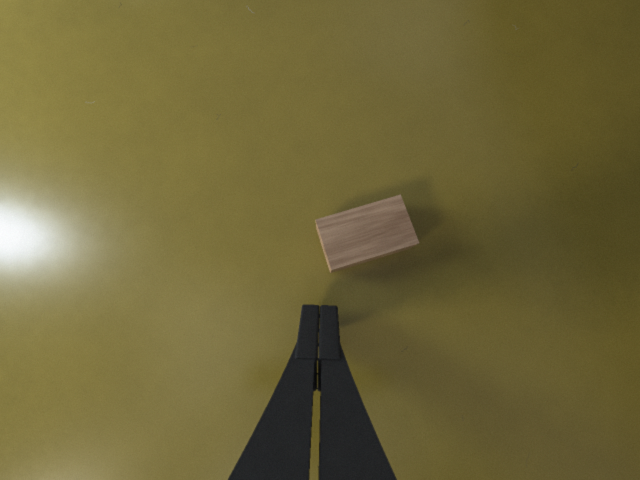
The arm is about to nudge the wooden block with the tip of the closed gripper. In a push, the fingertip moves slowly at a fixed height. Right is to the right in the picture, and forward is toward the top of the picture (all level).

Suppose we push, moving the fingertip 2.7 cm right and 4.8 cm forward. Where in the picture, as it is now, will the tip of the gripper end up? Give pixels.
(366, 232)

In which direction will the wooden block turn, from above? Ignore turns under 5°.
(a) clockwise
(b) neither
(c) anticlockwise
a
